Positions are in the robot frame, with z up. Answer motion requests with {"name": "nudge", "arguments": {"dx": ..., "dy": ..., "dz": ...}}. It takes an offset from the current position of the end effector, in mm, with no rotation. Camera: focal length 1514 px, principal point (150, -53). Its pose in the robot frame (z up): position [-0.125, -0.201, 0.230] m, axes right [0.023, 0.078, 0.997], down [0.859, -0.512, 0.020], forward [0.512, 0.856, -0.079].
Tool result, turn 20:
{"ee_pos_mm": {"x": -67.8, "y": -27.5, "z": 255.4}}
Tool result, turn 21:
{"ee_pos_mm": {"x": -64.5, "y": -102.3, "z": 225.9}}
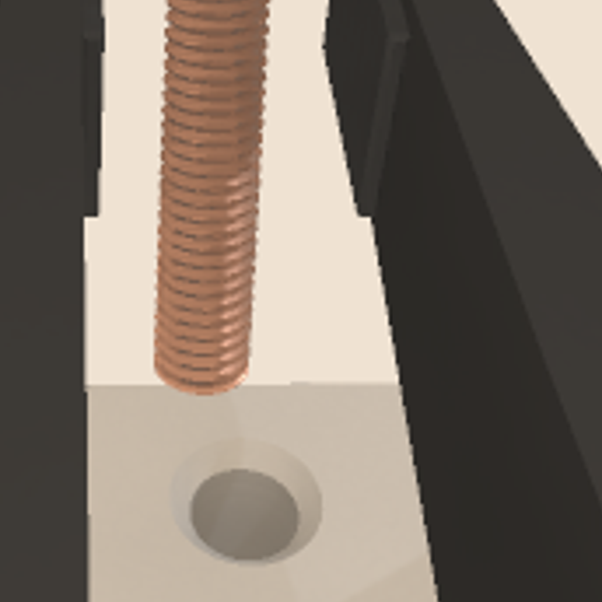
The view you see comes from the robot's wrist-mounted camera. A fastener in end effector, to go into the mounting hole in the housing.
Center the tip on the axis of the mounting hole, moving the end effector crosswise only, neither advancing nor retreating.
{"name": "nudge", "arguments": {"dx": 0.3, "dy": -1.9, "dz": 4.6}}
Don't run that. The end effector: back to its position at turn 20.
{"name": "nudge", "arguments": {"dx": -3.3, "dy": 74.8, "dz": 29.5}}
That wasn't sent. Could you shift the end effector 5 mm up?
{"name": "nudge", "arguments": {"dx": 0.0, "dy": 0.0, "dz": 5.0}}
